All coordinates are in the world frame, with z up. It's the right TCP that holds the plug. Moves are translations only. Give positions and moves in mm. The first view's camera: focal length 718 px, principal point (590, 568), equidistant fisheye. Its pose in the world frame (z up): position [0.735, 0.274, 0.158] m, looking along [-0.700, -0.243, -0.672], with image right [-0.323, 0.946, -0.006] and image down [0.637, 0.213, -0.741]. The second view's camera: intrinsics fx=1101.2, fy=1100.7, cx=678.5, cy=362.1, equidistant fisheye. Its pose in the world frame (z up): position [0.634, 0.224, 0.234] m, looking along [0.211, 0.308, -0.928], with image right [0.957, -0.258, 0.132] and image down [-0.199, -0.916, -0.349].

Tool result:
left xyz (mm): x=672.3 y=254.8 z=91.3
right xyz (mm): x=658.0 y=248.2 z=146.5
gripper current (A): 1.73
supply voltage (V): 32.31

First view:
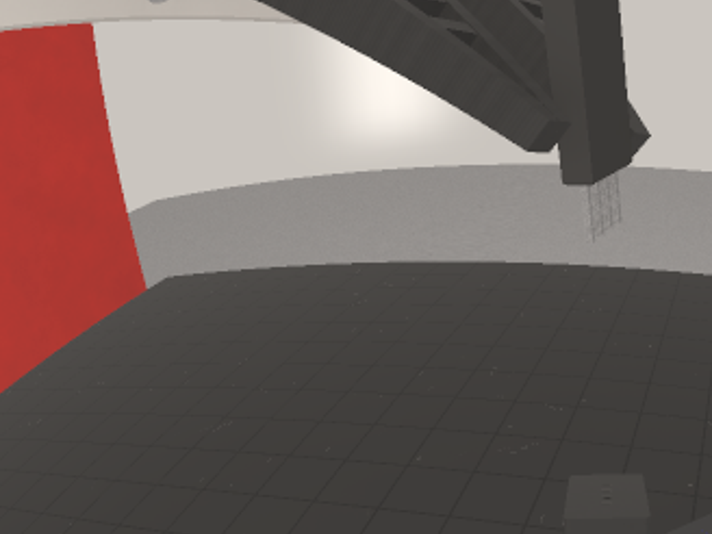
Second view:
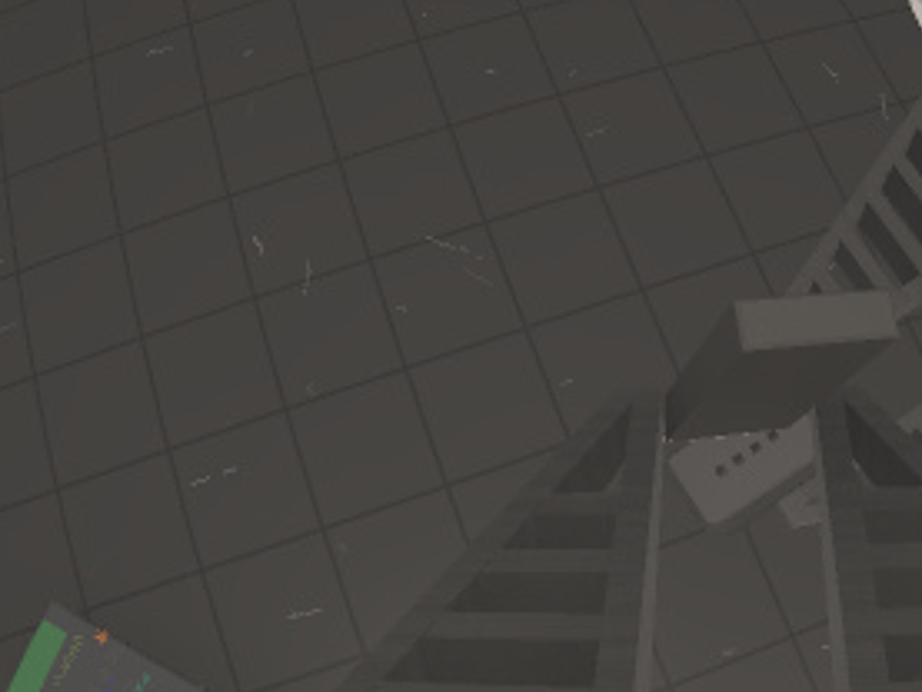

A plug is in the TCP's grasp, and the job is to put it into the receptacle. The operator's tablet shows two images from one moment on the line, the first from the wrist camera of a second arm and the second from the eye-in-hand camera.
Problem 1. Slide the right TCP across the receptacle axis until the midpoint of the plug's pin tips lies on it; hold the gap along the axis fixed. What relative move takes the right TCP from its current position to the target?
x=1.9 y=0.1 z=0.6
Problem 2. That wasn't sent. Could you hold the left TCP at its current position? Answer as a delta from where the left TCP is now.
x=0.0 y=0.0 z=0.0
